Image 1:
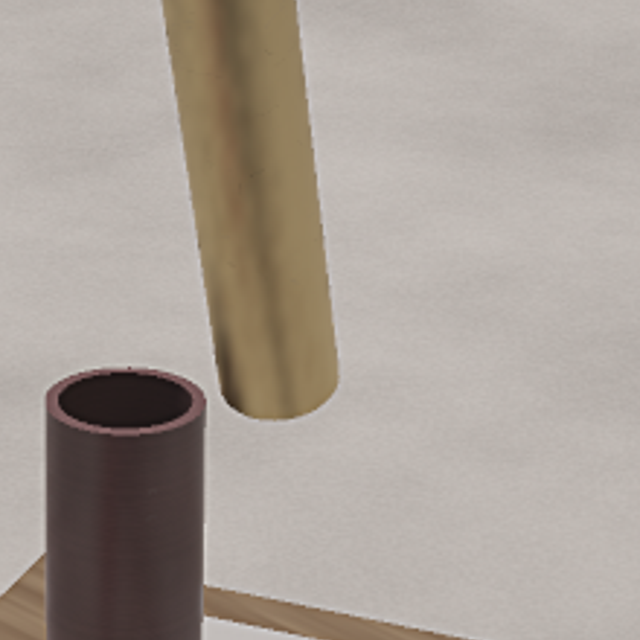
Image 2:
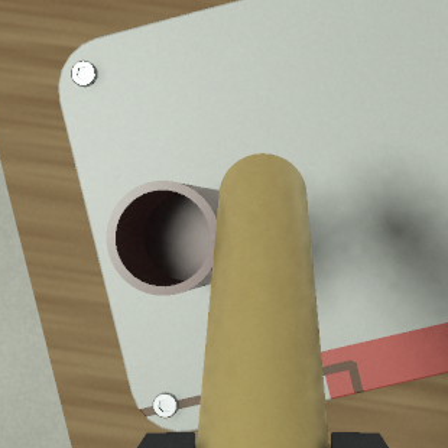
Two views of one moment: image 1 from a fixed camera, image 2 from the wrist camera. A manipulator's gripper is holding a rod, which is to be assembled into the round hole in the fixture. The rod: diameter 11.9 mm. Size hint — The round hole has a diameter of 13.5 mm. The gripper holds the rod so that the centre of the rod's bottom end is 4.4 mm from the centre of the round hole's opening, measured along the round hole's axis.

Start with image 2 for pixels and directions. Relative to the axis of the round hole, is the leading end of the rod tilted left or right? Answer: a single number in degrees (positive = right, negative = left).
-6
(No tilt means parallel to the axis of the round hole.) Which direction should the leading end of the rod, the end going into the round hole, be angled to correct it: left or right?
right
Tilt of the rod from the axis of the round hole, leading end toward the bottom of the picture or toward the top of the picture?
Up
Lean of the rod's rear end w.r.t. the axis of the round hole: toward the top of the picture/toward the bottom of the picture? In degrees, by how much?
20° down
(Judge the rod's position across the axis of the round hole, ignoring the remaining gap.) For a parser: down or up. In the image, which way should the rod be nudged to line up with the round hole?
down
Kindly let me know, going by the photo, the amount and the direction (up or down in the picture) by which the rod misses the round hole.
Up, 5.8 mm
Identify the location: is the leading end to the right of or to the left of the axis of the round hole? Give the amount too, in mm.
14.5 mm right
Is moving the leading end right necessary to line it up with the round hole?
No
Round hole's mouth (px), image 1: [125, 400]
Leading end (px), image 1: [279, 378]
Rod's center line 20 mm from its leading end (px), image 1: [258, 225]
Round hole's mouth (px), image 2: [162, 238]
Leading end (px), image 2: [263, 195]
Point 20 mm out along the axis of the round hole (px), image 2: [135, 239]
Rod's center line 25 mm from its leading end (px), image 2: [263, 262]
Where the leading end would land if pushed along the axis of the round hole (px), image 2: [266, 196]
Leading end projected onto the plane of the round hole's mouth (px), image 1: [278, 418]
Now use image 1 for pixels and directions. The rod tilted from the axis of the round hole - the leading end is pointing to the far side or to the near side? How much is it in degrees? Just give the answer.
19° to the far side
